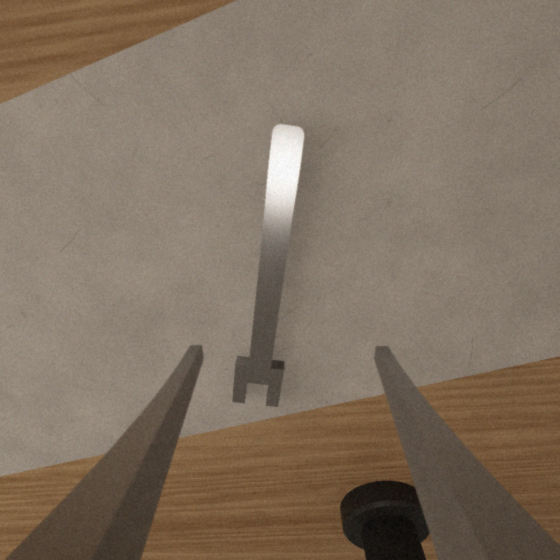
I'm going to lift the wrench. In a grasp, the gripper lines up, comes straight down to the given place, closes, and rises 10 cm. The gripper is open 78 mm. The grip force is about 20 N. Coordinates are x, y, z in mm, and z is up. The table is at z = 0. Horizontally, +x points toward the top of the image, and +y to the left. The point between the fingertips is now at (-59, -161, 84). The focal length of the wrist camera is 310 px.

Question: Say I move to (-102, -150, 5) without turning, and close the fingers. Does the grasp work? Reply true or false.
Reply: true
